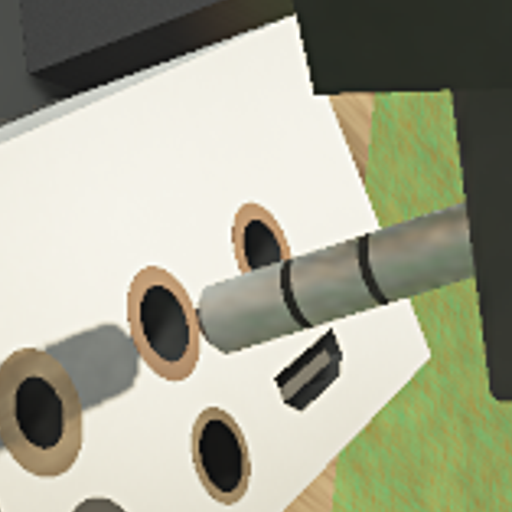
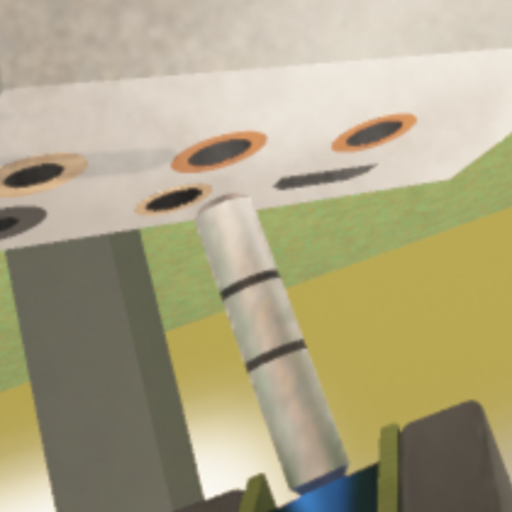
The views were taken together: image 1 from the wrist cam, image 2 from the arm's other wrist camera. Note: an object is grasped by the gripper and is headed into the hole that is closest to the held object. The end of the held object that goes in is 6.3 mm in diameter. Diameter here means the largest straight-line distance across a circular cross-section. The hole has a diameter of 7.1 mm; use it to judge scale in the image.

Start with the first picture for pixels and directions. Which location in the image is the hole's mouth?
(164, 323)
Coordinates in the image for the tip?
(209, 322)
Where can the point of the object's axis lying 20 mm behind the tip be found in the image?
(411, 258)
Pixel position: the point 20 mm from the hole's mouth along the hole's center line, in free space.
(353, 265)
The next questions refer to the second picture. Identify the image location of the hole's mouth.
(219, 152)
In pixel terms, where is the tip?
(219, 201)
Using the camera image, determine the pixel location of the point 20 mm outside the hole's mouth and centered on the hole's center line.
(270, 334)
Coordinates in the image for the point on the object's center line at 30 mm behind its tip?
(323, 486)
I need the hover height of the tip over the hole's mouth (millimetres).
5 mm
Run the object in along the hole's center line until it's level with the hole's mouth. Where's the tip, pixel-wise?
(207, 156)
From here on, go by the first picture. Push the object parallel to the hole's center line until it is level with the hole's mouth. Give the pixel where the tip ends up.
(162, 336)
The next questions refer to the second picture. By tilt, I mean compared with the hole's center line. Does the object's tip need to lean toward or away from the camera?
It needs to lean away from the camera.
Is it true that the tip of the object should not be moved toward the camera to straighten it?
Yes
